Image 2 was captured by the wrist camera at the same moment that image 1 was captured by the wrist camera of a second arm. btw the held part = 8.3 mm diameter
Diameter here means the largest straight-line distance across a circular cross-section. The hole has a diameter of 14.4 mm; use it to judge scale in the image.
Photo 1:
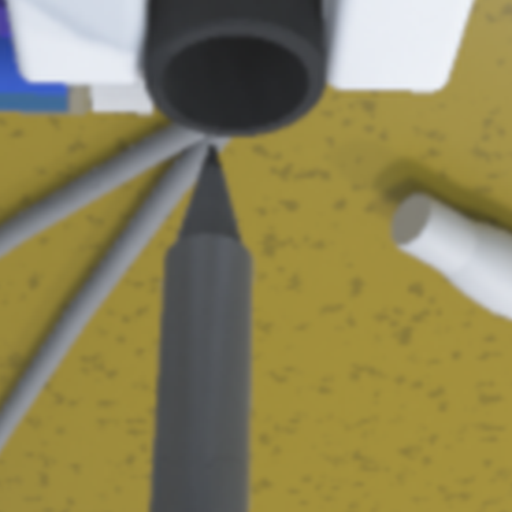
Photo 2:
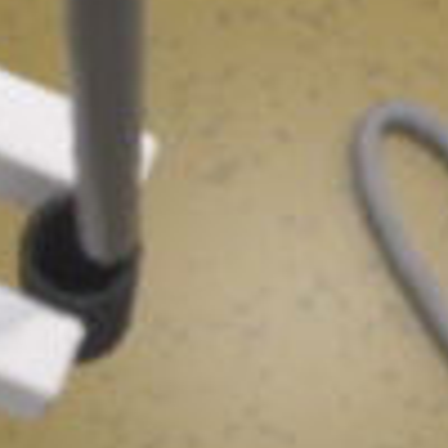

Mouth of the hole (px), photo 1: [235, 84]
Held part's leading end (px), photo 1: [212, 146]
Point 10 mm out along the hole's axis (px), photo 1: [235, 167]
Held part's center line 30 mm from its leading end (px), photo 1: [202, 416]
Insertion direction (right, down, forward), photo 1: [0.03, -0.79, 0.62]
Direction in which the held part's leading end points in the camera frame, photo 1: [0.05, -0.76, 0.65]
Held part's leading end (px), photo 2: [109, 264]
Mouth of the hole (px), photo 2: [80, 248]
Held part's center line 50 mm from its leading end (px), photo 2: [106, 122]
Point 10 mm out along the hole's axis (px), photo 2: [81, 223]
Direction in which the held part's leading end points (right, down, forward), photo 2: [0.06, 0.45, 0.89]
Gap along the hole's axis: 3.8 mm
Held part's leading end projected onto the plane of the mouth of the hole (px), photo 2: [108, 273]
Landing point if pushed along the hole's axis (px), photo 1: [212, 116]
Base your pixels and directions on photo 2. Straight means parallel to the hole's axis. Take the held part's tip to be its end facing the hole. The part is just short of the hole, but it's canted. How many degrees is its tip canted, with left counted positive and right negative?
-3°
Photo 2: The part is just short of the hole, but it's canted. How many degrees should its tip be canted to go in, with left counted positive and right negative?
+3°
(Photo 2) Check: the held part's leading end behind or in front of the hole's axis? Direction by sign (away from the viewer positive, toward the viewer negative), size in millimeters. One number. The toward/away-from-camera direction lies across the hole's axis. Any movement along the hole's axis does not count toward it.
-3.4
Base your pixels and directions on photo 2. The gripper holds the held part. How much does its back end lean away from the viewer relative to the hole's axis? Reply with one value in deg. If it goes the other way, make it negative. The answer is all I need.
0
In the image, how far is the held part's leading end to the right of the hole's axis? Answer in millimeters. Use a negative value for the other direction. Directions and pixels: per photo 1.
-2.2
